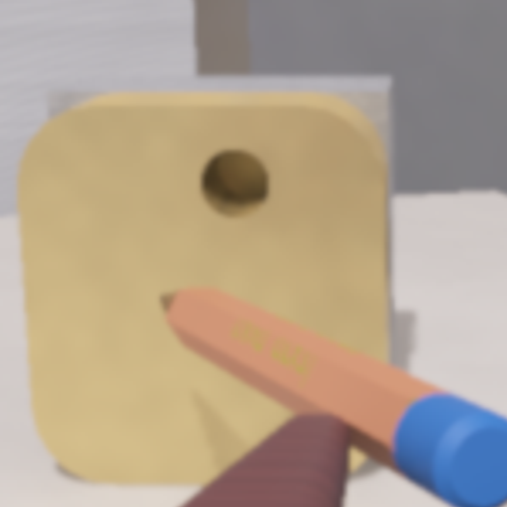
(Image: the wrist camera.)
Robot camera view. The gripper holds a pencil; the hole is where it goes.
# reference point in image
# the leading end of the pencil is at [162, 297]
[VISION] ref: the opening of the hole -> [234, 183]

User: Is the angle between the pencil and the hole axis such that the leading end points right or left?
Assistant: Left

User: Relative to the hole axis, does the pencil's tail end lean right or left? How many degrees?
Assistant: Right, 23.3°
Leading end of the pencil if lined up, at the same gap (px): [216, 205]

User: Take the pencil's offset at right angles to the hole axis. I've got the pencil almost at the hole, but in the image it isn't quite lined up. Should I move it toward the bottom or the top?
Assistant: top

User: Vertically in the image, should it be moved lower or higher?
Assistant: Higher
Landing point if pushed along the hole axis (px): [184, 268]
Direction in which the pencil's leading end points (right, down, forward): [-0.40, -0.17, 0.90]
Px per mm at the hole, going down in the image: 6.9

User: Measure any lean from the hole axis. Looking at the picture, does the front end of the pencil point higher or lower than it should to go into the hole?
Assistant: lower

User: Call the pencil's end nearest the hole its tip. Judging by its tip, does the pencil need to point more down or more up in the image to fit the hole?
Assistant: up

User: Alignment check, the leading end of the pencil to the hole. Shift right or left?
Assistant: Right
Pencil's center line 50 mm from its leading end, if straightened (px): [83, 399]
